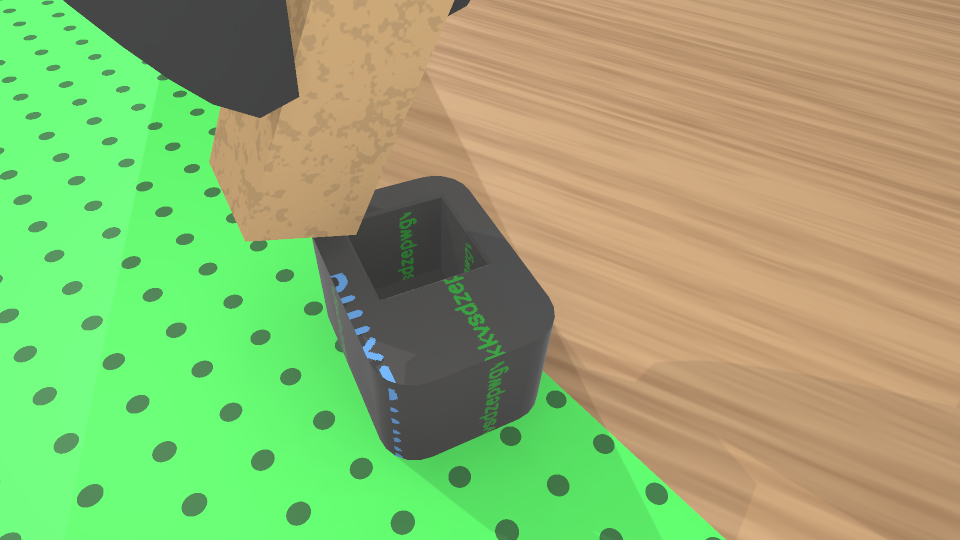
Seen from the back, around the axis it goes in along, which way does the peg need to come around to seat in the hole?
Clockwise

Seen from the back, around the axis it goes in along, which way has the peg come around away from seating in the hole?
Counterclockwise

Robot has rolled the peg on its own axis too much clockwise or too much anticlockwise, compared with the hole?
anticlockwise

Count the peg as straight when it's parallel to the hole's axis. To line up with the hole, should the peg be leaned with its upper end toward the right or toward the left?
Its upper end should be leaned toward the left.

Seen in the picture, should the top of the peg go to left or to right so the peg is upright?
left

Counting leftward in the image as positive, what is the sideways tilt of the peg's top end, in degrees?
-22.7°

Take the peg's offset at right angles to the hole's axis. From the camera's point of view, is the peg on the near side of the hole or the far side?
The far side.

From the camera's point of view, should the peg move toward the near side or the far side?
Toward the near side.

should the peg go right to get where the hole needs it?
yes

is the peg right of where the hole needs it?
no
